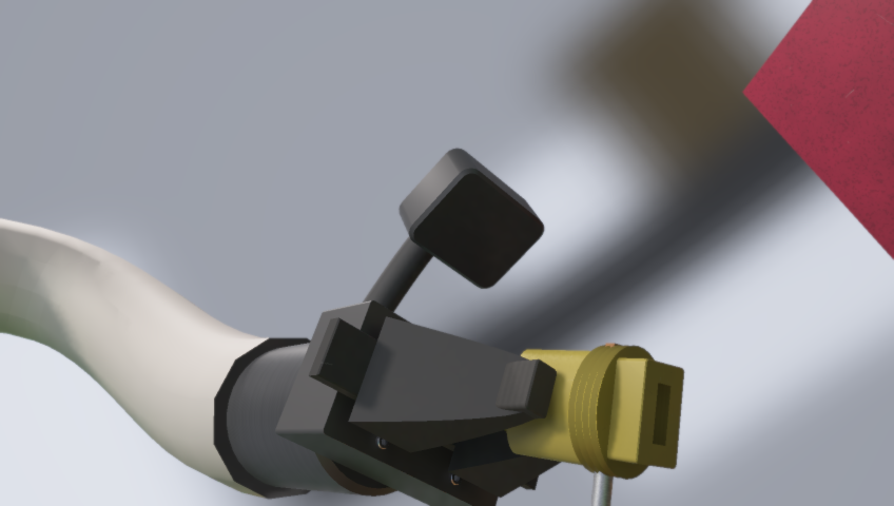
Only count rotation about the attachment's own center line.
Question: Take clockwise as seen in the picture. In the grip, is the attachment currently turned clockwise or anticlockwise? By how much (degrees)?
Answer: 15° anticlockwise
